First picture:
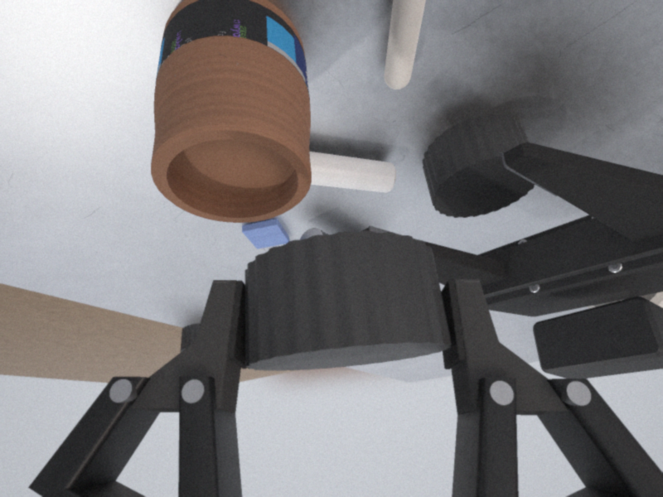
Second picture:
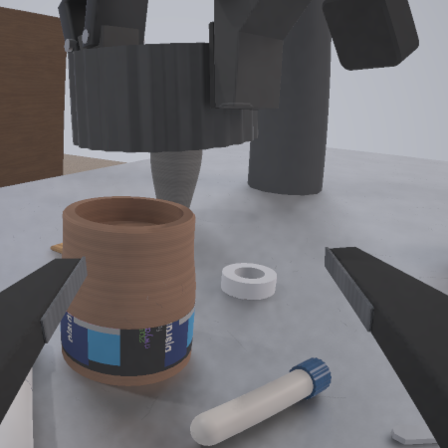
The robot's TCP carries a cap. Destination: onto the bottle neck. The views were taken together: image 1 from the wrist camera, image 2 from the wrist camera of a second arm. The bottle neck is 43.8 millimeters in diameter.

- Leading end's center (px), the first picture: [339, 269]
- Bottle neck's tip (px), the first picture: [235, 184]
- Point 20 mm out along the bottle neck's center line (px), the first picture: [234, 246]
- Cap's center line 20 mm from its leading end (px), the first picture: [347, 346]
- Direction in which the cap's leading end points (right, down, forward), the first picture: [-0.09, -0.93, 0.36]
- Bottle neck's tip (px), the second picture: [129, 210]
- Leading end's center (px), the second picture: [165, 136]
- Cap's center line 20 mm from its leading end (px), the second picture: [162, 60]
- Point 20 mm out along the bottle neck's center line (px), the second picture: [131, 150]
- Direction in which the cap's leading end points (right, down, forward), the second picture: [0.04, 0.98, 0.19]
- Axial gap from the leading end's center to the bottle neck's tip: 27 mm
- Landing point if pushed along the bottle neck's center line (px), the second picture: [160, 235]
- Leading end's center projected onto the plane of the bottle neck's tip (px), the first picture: [329, 185]

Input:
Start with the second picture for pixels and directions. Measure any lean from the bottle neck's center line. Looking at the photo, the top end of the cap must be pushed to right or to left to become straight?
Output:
right

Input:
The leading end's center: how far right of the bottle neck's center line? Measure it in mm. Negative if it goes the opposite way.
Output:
10

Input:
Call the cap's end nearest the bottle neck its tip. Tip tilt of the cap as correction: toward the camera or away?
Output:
As correction, the tip should be tilted 2.3° toward the camera.

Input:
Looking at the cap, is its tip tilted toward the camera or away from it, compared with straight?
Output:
away

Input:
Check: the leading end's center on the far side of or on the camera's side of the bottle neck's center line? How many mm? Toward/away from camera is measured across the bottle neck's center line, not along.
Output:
Camera's side, 25 mm
